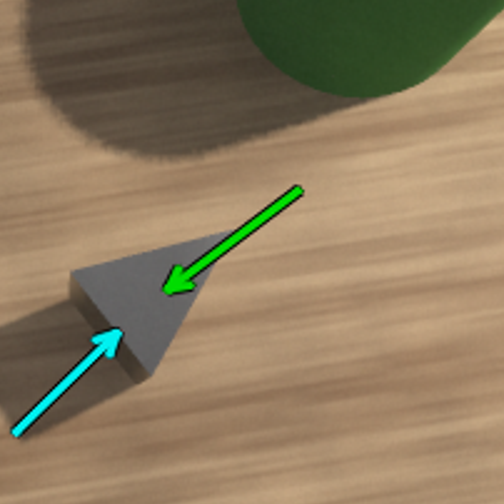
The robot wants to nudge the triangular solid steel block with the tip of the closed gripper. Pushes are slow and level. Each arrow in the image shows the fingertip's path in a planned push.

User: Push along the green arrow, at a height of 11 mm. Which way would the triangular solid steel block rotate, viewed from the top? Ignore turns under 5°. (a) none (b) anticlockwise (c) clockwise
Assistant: a
